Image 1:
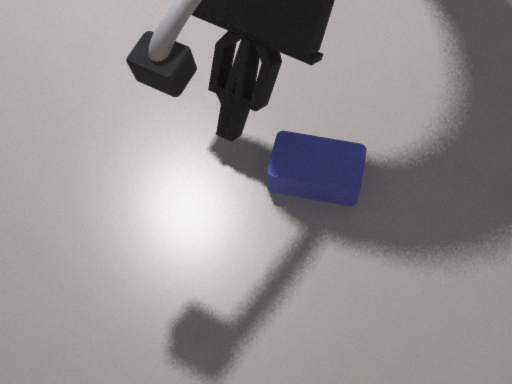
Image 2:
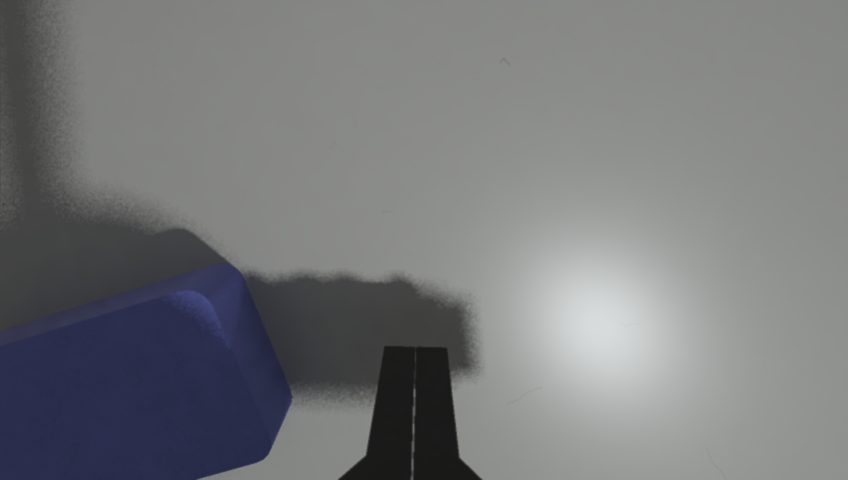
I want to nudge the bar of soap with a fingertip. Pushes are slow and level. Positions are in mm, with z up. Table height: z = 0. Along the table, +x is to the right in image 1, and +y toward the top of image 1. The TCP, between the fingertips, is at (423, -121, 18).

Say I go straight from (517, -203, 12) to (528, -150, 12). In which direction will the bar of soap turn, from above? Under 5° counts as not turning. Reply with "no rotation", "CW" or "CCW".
CCW
